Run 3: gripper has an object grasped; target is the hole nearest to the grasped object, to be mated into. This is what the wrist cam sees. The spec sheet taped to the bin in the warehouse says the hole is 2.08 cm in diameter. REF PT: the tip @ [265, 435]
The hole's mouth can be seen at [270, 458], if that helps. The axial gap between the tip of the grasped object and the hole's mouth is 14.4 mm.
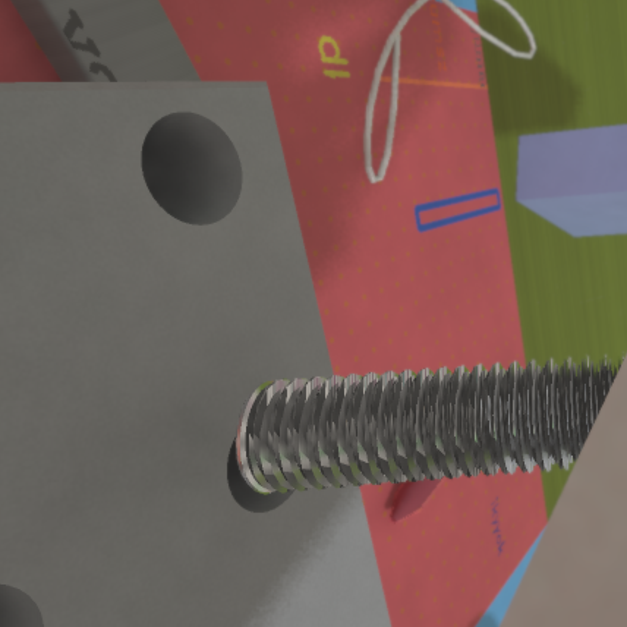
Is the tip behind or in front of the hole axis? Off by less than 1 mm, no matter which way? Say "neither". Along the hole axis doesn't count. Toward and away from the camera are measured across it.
in front

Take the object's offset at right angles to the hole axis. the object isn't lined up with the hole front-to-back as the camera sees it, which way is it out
forward, toward the camera

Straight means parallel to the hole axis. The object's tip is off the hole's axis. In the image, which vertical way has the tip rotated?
Down

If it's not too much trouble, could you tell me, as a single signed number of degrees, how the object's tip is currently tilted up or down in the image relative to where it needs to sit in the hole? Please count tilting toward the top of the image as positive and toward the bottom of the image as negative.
-5.8°

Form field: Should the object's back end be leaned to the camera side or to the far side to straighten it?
The back end should be leaned 15.2° to the camera side.

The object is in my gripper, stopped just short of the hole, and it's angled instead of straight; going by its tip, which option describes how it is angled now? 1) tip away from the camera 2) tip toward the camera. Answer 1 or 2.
2

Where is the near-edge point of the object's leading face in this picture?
[236, 432]

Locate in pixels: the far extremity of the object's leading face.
[291, 438]

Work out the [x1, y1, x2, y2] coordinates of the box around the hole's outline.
[227, 406, 307, 512]

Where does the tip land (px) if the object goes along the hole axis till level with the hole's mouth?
[201, 434]

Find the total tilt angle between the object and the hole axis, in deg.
16.2°
